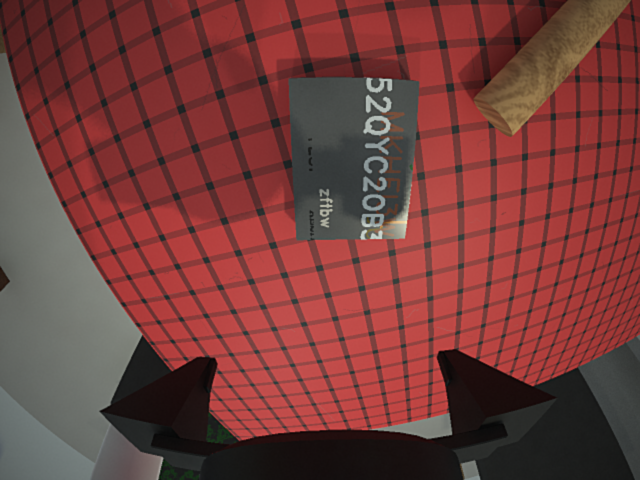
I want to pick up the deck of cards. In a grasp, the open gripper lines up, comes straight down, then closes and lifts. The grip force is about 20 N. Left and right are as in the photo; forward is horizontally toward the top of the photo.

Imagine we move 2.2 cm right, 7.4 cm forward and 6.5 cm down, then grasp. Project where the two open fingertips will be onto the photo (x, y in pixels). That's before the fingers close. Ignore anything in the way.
(268, 152) and (463, 151)

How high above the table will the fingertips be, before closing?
1.5 cm

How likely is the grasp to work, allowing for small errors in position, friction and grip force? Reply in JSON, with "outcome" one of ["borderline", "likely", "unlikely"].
{"outcome": "borderline"}
